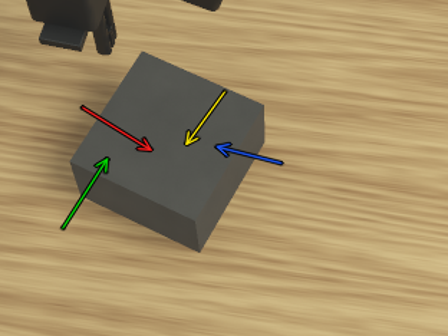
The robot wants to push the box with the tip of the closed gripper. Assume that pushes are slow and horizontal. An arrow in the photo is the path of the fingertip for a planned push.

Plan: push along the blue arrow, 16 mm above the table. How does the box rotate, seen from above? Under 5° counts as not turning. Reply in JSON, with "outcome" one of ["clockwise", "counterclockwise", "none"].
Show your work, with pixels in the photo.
The push goes from (281, 163) to (217, 146).
In the photo, it goes mostly left.
The center of mass is at (170, 151). Projected to the push's height, it's at (171, 157).
The push's line passes above the center of mass.
Pushing left, above the center of mass, turns it counterclockwise.
Answer: {"outcome": "counterclockwise"}
